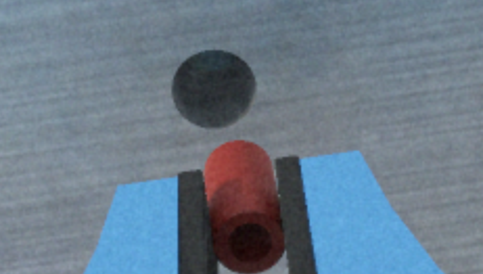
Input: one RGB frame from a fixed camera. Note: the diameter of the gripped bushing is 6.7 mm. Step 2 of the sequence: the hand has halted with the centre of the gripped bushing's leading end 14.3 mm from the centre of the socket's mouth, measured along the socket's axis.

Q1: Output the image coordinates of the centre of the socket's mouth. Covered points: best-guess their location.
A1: (214, 89)

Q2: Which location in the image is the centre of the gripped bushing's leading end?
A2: (238, 171)

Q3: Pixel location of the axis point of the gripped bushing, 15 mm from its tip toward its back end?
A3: (249, 242)

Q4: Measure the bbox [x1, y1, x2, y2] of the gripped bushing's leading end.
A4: [204, 140, 272, 202]

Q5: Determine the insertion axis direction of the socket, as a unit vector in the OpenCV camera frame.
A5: [-0.07, -0.40, 0.92]

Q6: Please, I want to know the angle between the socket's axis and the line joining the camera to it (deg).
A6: 21°

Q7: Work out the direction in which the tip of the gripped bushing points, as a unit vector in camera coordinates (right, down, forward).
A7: [-0.10, -0.42, 0.90]

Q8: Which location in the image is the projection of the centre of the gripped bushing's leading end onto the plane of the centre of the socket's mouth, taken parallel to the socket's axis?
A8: (233, 115)

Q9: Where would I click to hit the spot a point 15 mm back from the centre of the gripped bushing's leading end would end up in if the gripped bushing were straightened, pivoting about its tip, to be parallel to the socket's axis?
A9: (244, 238)

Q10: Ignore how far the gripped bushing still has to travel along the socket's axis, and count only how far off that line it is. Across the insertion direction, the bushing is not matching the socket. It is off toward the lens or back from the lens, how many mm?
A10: Back from the lens, 3.0 mm.

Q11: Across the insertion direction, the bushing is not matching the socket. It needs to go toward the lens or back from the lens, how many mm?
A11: Toward the lens, 3.0 mm.

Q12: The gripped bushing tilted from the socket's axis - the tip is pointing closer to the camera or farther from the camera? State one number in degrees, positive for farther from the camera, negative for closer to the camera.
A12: -2

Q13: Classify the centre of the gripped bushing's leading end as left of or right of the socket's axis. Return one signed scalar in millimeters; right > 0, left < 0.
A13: 1.8

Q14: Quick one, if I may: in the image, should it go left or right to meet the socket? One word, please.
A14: left

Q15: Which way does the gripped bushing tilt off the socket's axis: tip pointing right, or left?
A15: left

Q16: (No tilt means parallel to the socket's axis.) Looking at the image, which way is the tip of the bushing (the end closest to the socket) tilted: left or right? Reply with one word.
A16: left
